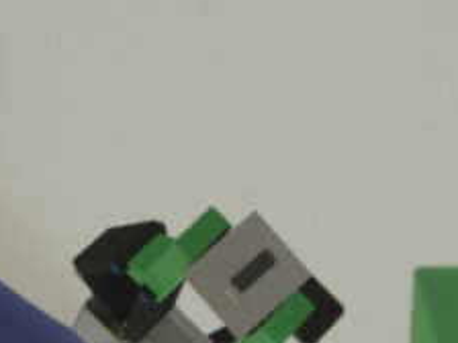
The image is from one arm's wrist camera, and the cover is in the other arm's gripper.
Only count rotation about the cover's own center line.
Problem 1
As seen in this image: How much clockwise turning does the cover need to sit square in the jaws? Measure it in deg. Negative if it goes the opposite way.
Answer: -4.4
